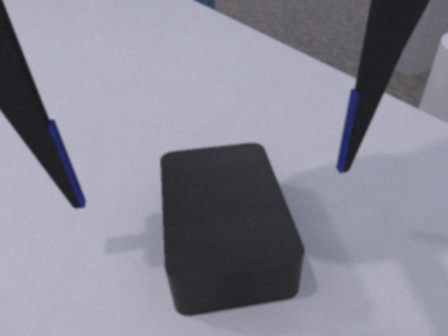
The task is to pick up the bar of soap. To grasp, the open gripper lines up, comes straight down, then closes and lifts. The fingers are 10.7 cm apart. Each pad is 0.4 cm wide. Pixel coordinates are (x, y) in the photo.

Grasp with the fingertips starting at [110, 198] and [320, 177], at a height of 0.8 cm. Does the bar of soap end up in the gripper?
Yes.
